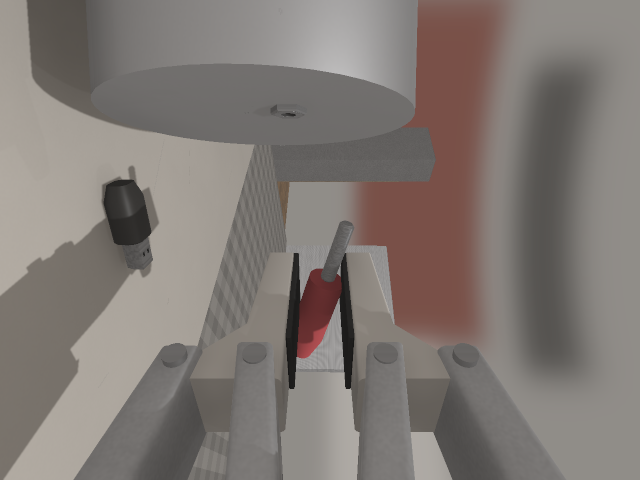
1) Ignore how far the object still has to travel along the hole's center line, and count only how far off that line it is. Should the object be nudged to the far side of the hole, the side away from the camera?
Yes
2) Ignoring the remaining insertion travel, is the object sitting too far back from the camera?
No.
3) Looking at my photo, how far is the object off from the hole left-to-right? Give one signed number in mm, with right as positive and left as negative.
+15.8 mm
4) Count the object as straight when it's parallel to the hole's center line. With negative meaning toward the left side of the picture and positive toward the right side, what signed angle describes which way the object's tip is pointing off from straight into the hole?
+16.1°
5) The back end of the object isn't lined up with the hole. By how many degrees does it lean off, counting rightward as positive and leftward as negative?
-16.1°
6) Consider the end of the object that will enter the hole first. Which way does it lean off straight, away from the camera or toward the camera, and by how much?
Toward the camera, 24.0°
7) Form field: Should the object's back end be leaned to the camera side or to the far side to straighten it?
The back end should be leaned 24.0° to the camera side.
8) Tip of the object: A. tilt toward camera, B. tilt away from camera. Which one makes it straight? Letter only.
B
